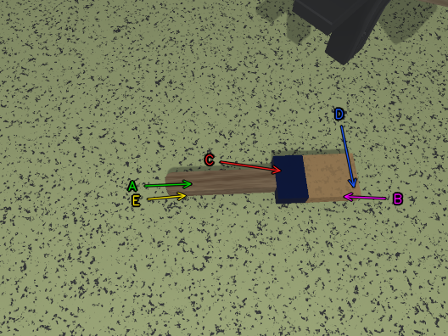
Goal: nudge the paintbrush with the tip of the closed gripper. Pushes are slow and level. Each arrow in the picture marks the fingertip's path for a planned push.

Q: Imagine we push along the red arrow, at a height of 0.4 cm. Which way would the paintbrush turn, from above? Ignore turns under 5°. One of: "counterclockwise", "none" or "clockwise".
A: none
